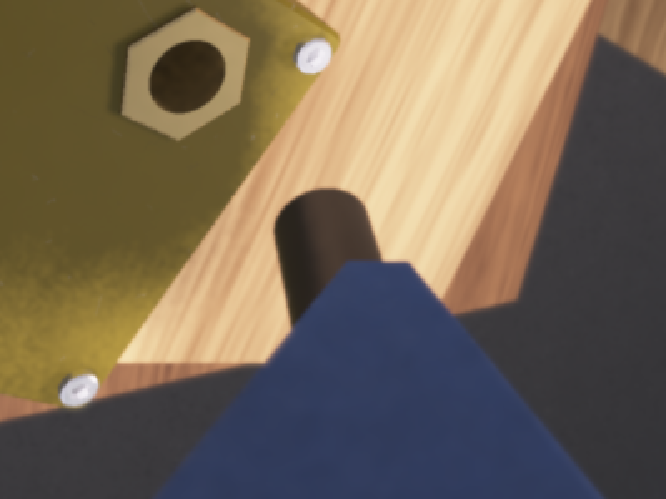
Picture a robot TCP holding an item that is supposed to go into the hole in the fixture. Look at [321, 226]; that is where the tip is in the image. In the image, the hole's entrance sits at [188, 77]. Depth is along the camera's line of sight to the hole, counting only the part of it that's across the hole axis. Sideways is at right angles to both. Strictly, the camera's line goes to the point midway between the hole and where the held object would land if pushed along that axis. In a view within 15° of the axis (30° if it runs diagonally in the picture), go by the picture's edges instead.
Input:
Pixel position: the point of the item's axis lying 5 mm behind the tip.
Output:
[327, 251]
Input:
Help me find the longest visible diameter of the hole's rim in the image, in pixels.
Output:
83 px
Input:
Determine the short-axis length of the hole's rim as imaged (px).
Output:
67 px
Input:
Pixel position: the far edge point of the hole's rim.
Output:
[209, 101]
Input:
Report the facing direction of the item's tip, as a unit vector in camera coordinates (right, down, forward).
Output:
[-0.20, -0.49, 0.85]
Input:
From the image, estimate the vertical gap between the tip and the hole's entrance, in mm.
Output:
44.5 mm
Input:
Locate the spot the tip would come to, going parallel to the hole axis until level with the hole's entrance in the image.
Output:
[186, 77]
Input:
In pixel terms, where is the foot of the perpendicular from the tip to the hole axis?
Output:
[323, 226]
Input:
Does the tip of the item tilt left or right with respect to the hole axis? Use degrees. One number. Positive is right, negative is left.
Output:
17.6
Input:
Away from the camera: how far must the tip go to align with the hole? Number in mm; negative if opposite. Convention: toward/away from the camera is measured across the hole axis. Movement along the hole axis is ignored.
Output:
0.1
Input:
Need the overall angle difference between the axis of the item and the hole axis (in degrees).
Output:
20.2°
